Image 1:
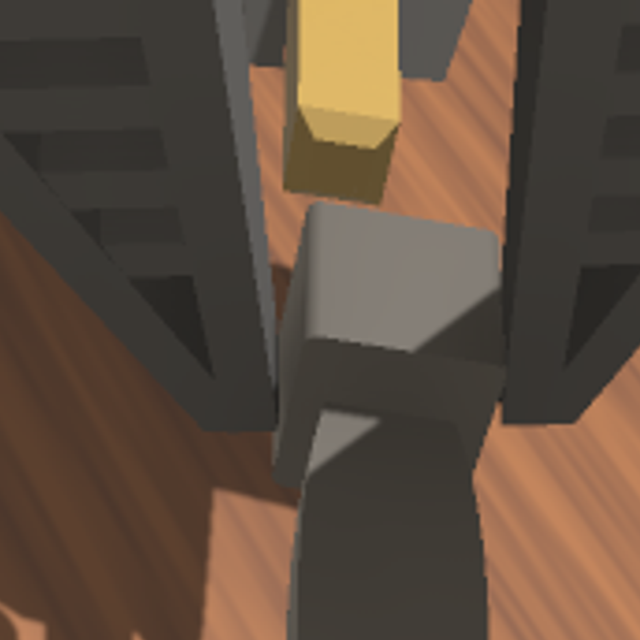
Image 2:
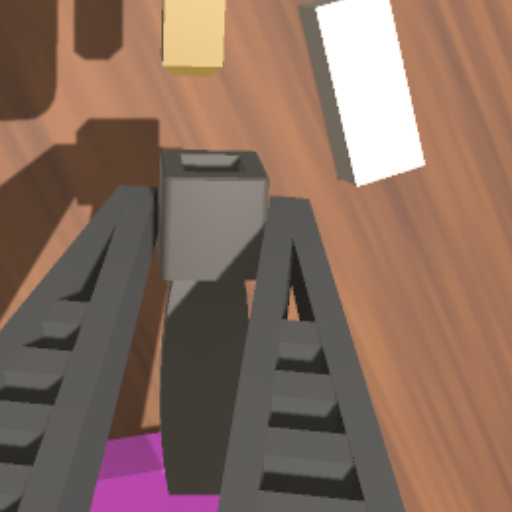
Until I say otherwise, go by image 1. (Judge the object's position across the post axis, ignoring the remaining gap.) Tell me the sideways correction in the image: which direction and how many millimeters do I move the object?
Left, 3 mm

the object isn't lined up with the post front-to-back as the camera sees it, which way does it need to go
forward, toward the camera

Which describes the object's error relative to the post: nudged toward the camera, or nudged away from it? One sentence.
It's nudged away from the camera.

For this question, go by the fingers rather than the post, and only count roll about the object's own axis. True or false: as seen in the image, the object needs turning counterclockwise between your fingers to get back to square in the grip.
True

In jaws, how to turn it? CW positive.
-13°
